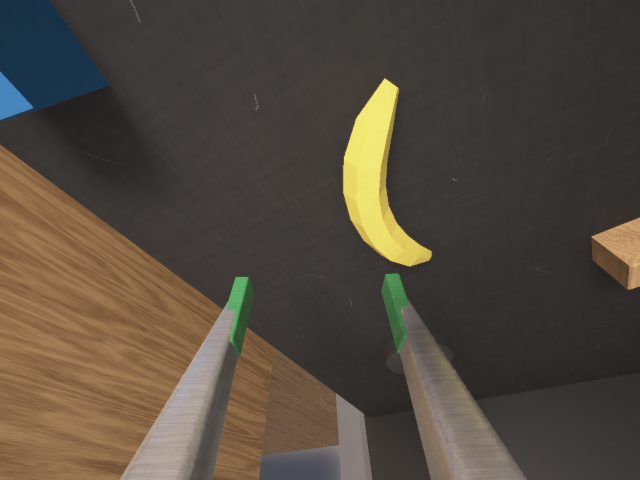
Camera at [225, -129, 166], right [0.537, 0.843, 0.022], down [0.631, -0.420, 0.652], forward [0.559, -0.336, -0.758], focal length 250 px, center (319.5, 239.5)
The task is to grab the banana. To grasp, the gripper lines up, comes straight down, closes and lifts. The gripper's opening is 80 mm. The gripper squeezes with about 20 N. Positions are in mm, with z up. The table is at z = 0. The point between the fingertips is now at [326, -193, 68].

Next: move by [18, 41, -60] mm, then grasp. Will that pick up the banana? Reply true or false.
true

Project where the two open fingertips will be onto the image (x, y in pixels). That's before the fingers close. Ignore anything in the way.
[322, 217] and [425, 215]

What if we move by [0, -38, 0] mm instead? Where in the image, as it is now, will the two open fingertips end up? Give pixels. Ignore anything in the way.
[208, 306] and [330, 303]

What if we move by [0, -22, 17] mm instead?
[218, 321] and [354, 318]

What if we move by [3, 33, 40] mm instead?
[295, 333] and [471, 329]

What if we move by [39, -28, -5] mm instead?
[261, 321] and [368, 318]

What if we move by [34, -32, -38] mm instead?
[259, 284] and [354, 282]

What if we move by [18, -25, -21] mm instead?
[248, 288] and [355, 286]

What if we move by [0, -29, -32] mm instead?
[230, 265] and [337, 263]

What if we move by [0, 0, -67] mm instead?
[267, 220] and [365, 218]
